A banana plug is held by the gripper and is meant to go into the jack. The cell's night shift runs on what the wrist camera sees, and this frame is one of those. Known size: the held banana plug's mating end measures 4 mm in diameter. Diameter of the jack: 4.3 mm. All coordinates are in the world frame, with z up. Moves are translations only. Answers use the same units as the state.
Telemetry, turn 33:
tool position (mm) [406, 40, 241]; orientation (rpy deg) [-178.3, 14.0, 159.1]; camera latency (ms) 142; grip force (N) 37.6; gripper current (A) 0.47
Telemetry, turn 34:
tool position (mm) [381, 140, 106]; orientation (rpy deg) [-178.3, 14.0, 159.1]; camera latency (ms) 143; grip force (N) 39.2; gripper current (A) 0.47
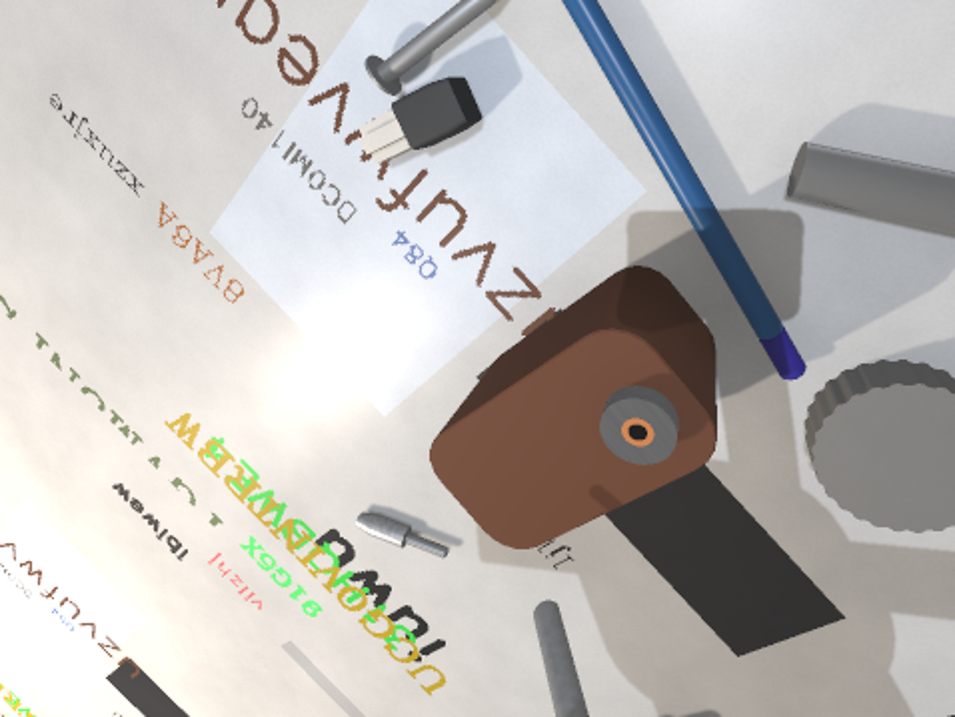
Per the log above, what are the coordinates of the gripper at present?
[381, 140, 106]
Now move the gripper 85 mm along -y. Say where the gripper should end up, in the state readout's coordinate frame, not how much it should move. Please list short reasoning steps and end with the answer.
Now at [381, 140, 106]
Move by [0, -85, 0]
x: 381 + 0 = 381
y: 140 - 85 = 55
z: 106 + 0 = 106
Answer: [381, 55, 106]
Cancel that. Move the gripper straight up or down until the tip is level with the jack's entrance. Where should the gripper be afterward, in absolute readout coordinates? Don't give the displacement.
[381, 140, 65]
